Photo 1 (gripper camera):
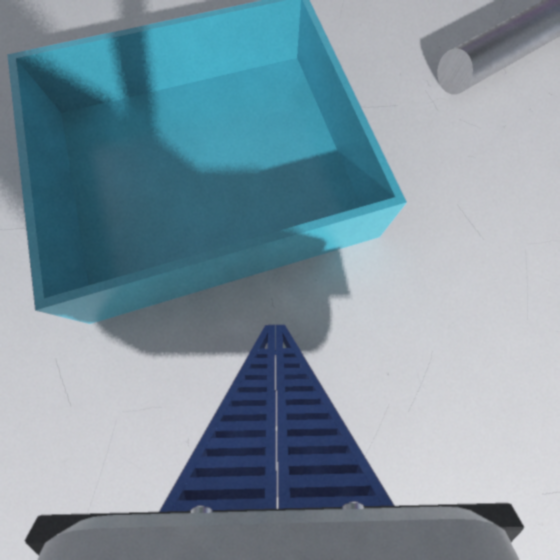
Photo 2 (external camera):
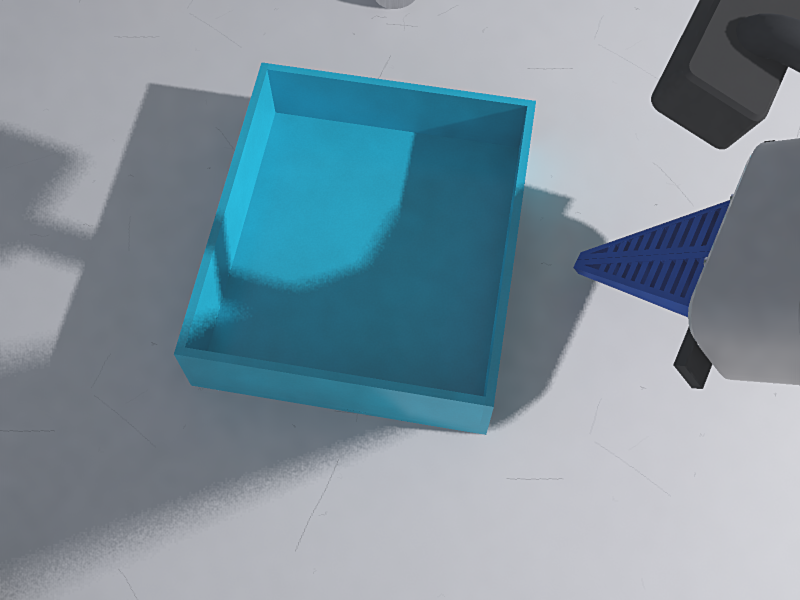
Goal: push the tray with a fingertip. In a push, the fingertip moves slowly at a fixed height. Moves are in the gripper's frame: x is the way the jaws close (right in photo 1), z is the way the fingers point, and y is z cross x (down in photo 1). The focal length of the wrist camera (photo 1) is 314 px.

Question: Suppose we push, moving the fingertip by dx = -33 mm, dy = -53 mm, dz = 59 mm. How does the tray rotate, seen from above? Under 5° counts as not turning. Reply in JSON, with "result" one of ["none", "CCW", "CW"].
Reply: {"result": "none"}

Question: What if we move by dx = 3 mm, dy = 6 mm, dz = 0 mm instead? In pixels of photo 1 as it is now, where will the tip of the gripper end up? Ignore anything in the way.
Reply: [281, 337]

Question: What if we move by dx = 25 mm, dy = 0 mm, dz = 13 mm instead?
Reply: [322, 311]

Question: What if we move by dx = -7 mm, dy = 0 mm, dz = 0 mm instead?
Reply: [260, 328]

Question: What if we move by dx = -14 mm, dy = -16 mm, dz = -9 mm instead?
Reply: [243, 314]
